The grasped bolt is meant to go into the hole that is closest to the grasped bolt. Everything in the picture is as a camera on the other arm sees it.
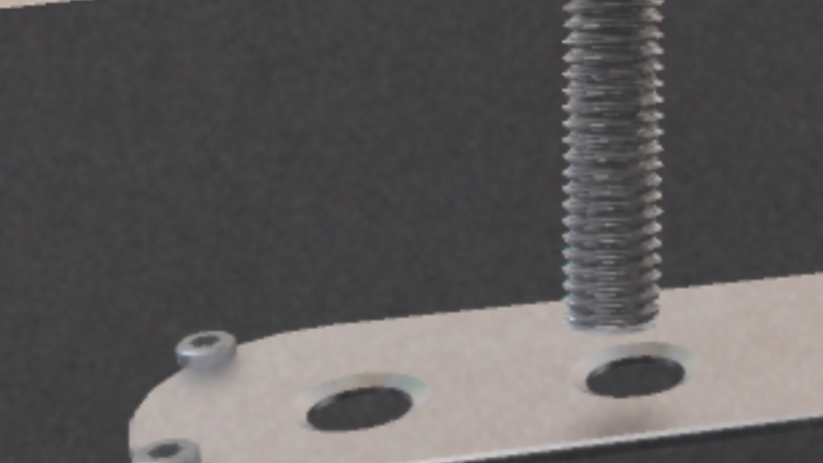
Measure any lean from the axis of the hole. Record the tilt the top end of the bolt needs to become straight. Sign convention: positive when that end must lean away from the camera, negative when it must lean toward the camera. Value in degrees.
-8.8°

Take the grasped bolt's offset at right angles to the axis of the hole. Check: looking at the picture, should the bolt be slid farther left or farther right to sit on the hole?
Farther right

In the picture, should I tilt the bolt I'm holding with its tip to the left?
No

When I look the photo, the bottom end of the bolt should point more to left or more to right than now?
right

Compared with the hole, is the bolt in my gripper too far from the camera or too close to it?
It's too close to the camera.

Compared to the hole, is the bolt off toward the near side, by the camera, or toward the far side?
Toward the near side, 3.6 mm.
